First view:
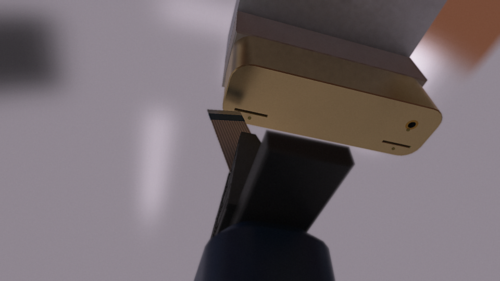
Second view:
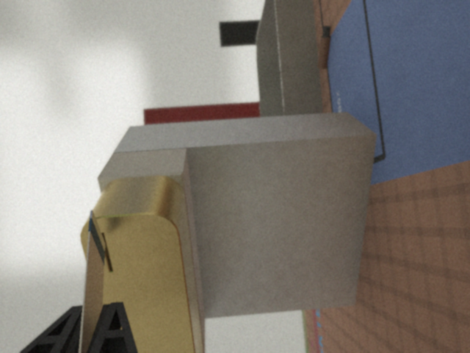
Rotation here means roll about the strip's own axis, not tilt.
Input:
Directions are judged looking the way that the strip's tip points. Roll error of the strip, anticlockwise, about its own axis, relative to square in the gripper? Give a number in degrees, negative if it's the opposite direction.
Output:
-1

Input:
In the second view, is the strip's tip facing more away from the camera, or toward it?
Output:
Away
